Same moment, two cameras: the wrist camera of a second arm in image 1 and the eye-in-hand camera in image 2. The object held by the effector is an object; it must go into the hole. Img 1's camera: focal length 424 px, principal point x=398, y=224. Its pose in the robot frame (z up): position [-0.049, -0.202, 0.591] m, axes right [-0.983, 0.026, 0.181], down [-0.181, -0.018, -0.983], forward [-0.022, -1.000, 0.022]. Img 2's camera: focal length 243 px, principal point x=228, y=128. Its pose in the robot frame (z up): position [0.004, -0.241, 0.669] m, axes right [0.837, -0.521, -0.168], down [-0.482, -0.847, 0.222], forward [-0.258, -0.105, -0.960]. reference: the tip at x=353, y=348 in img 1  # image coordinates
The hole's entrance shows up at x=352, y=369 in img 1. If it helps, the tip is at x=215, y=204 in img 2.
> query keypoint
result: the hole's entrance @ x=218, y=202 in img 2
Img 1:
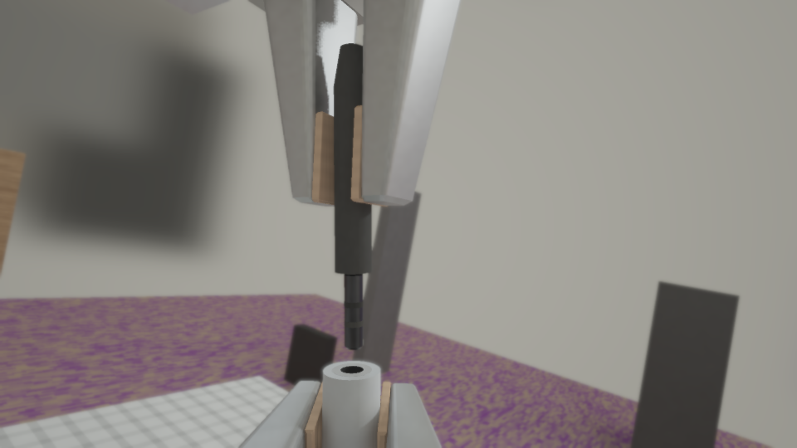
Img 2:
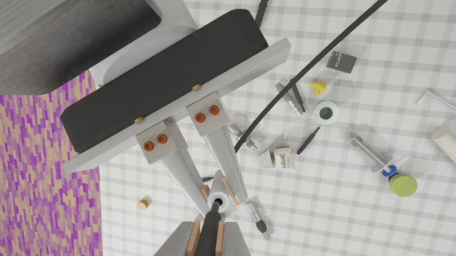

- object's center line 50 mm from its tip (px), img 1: x=352, y=72
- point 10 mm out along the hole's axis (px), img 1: x=352, y=315
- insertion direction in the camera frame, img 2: [0.03, -0.13, 0.99]
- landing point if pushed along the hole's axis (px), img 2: x=216, y=200
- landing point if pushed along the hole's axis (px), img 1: x=353, y=371
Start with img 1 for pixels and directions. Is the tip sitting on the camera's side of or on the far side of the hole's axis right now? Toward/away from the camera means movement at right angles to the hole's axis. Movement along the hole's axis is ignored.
camera's side
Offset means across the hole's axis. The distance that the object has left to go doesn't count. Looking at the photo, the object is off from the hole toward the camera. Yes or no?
Yes
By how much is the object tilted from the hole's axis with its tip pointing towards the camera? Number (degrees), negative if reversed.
-2
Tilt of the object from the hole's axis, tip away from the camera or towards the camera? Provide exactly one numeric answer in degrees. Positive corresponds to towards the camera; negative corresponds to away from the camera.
-2
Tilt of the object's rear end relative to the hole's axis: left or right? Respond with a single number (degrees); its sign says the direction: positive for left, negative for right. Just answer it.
1
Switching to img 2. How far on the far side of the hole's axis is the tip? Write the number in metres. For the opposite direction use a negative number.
-0.0006
